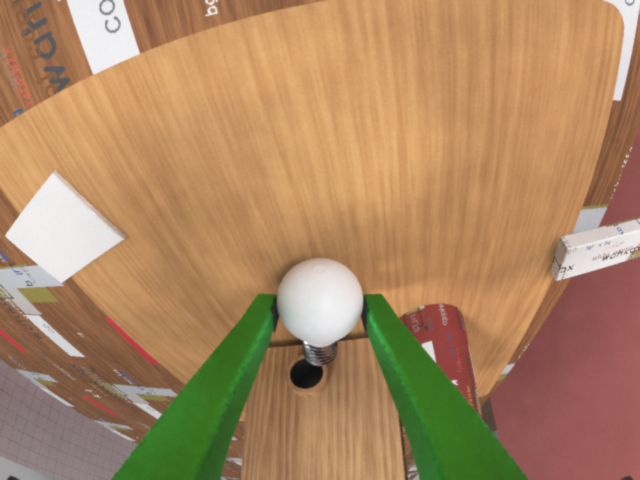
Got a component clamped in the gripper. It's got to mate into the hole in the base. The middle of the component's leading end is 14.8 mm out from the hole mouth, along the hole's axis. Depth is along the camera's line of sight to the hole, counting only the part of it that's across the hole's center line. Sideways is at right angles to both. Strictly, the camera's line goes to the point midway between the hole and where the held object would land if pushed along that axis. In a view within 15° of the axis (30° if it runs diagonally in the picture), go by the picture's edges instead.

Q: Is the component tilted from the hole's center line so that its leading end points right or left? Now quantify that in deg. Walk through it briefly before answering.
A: Leading end at x=320, y=352
50 mm back along its center line: x=320, y=280
If it were straight, that would be at x=294, y=293
The difference has a component of 29.1 px right
At about 2.61 px/mm, that's 29.1 / 2.61 = 11.1 mm
Its rear end leans asin(11.1 / 50) = 13° that way, so its leading end points left
So: 13° left

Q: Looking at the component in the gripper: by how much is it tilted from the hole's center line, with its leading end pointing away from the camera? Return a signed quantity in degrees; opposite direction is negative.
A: -2

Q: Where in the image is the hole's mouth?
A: x=306, y=373

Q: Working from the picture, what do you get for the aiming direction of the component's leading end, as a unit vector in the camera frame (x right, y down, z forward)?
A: [0.00, 0.79, 0.62]

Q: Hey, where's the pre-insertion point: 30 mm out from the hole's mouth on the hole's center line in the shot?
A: x=291, y=347

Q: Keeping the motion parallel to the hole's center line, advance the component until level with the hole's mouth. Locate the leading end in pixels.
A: x=325, y=364

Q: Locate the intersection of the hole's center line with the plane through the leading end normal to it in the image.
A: x=299, y=361
